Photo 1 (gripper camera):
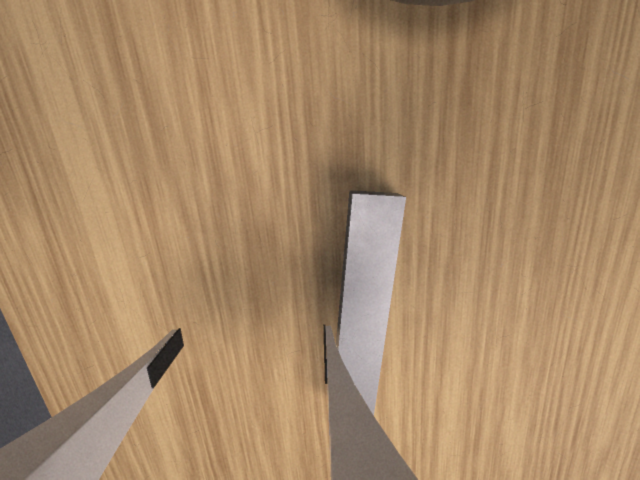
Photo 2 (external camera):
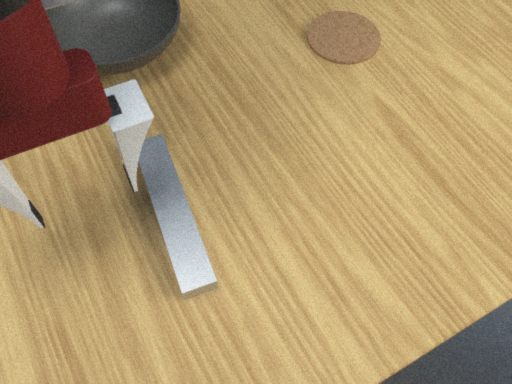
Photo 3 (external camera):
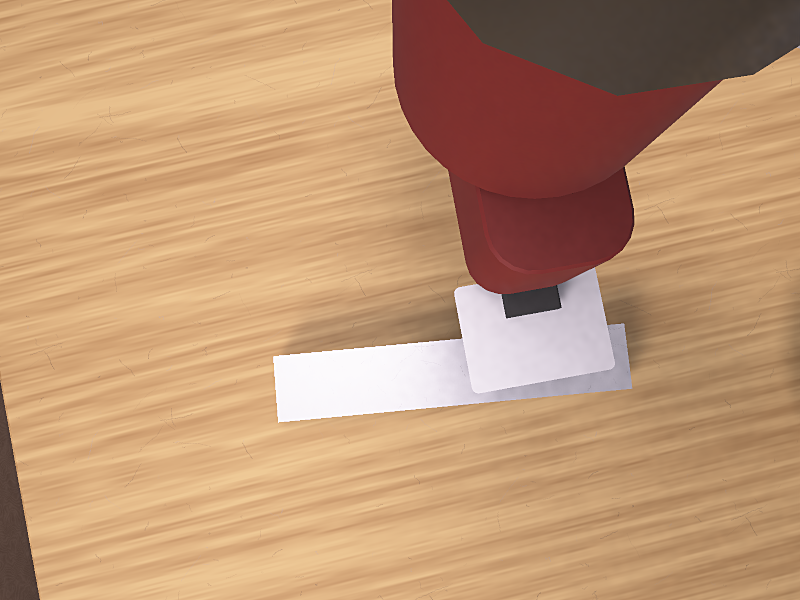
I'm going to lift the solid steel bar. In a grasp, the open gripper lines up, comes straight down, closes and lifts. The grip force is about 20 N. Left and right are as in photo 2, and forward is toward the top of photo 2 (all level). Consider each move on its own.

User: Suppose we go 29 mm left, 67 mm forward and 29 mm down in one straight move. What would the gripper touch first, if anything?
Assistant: Nothing

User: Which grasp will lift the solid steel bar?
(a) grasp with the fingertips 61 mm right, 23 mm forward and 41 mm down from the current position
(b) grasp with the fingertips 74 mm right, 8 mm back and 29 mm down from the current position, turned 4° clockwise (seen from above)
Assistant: (a)

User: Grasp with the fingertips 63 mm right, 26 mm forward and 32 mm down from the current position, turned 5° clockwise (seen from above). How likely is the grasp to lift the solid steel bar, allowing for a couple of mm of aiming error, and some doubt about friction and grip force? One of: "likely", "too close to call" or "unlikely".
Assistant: too close to call

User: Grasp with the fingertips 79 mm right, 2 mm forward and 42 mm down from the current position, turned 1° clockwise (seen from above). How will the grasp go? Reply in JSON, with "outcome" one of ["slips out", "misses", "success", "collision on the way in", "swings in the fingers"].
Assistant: {"outcome": "success"}

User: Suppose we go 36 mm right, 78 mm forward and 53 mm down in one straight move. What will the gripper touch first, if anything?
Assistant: The solid steel bar

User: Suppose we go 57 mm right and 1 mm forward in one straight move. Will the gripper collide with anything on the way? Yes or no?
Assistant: No
